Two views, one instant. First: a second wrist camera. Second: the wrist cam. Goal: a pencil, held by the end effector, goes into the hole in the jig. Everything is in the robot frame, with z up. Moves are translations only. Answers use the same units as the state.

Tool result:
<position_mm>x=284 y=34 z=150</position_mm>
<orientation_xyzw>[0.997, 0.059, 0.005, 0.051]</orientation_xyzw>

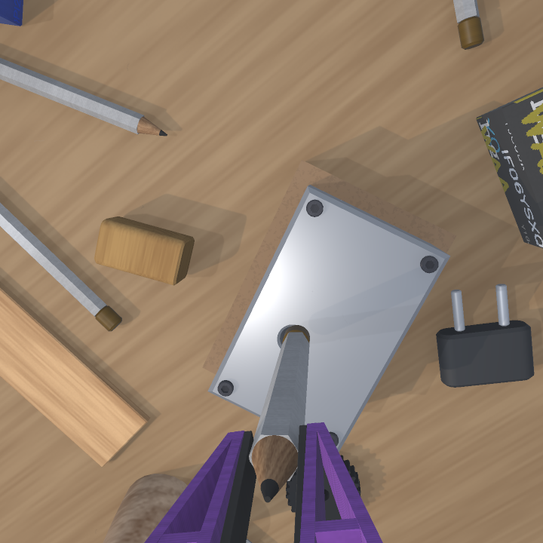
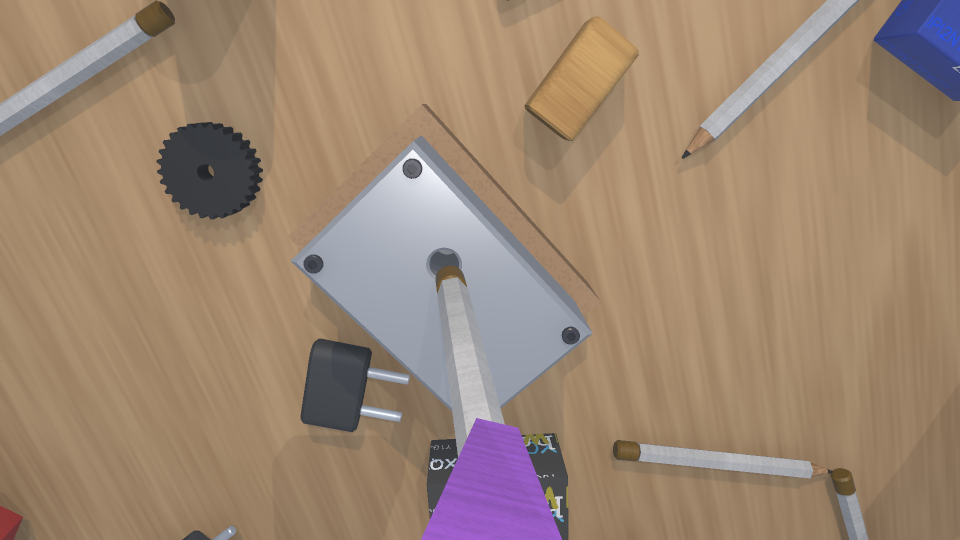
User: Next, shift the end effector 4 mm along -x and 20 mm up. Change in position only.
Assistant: x=-4 y=0 z=20
